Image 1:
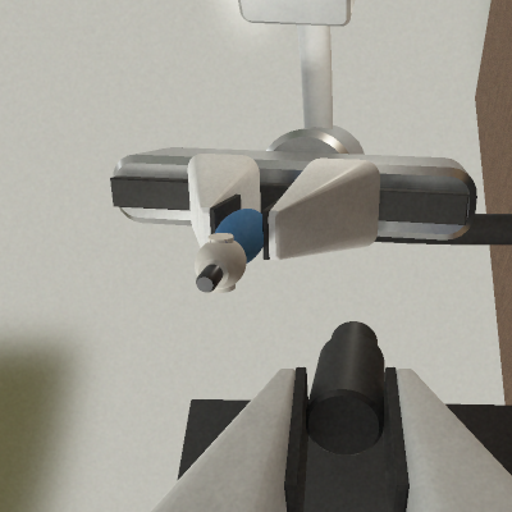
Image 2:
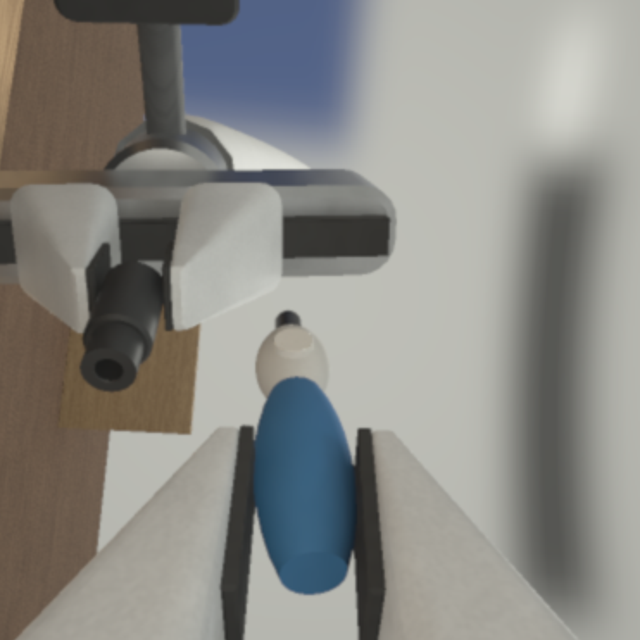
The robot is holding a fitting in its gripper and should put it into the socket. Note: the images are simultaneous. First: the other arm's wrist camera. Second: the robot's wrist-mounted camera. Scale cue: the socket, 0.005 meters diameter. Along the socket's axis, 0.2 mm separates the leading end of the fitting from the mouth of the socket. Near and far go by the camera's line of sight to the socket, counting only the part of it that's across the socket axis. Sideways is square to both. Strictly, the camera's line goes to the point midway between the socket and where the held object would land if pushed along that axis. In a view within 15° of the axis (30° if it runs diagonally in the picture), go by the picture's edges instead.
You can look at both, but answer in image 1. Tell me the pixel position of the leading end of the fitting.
(204, 284)

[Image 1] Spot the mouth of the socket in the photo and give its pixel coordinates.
(354, 342)

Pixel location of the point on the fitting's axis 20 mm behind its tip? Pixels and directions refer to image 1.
(228, 253)

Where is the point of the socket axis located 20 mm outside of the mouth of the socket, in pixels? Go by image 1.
(359, 303)

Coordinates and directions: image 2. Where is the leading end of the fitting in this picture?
(287, 318)

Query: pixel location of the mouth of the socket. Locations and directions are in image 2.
(108, 370)

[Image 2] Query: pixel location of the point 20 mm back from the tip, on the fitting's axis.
(295, 396)

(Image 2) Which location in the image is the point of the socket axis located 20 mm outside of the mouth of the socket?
(81, 453)

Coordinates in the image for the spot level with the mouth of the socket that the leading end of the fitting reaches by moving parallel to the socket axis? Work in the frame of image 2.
(287, 317)

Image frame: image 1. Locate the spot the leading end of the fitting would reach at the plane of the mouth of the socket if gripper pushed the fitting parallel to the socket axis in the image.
(204, 285)

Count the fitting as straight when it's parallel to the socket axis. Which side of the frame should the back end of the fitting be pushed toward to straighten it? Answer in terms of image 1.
Right

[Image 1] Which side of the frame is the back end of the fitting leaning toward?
Left

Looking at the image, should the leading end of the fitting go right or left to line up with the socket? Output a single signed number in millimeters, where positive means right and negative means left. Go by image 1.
33.6

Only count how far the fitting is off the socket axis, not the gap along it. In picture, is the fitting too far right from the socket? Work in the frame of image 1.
No

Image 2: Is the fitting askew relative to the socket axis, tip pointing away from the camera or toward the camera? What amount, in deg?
0.6° away

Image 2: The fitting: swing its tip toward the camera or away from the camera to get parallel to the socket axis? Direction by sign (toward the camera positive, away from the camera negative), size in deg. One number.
0.6
